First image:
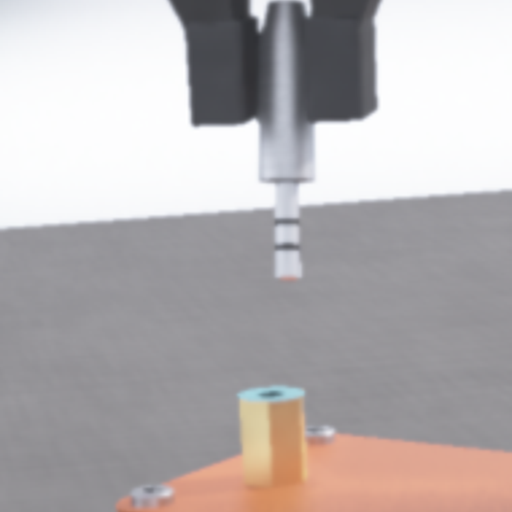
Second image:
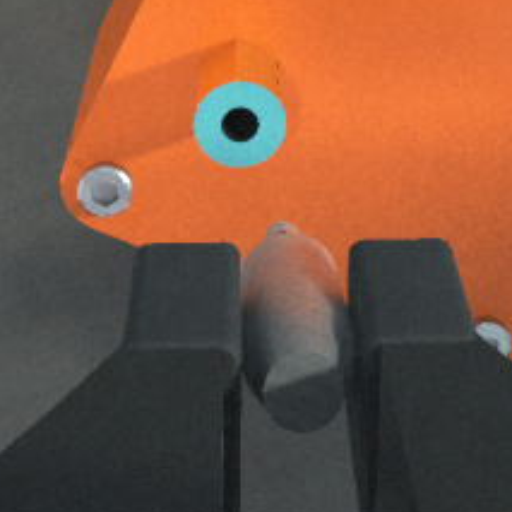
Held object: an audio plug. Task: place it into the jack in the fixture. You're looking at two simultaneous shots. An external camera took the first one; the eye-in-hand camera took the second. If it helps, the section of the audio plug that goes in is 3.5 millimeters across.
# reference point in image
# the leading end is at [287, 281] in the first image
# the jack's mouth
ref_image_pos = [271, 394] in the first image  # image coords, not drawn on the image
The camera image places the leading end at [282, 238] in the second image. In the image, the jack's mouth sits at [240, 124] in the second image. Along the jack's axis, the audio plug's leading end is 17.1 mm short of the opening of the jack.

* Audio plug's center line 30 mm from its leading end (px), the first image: [286, 66]
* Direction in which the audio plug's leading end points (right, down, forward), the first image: [0.00, 1.00, 0.03]
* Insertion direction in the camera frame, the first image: [0.05, 0.96, 0.26]
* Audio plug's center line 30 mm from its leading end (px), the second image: [297, 346]
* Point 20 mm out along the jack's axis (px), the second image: [241, 215]
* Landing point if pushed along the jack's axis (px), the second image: [277, 158]
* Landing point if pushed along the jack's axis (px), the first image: [293, 400]
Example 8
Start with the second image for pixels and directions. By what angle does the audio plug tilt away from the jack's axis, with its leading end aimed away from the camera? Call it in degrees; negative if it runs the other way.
14
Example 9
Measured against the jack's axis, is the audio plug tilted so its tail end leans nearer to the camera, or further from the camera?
Nearer
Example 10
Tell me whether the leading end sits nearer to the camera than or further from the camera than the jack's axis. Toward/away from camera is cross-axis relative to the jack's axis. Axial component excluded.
Further
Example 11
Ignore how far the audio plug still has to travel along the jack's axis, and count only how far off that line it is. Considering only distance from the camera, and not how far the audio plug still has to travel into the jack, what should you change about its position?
Move it closer to the camera
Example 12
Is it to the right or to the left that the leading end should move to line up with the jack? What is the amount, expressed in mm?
Left, 3.8 mm
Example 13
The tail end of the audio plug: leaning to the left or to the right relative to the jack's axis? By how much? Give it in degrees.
Right, 1°
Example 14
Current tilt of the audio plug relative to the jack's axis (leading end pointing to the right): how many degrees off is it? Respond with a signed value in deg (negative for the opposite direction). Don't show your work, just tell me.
-1
